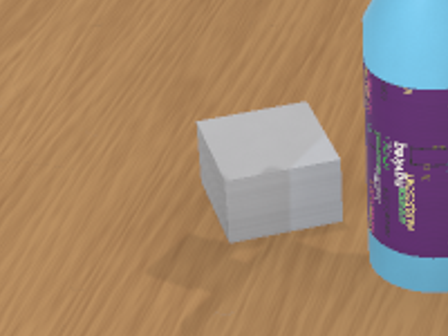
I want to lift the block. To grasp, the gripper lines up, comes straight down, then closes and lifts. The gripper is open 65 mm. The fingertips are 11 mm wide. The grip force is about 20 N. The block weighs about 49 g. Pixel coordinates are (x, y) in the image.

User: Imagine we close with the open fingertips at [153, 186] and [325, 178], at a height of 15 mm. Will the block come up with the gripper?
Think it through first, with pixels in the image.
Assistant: Way in: a finger hits the block at [326, 142].
Answer: No.
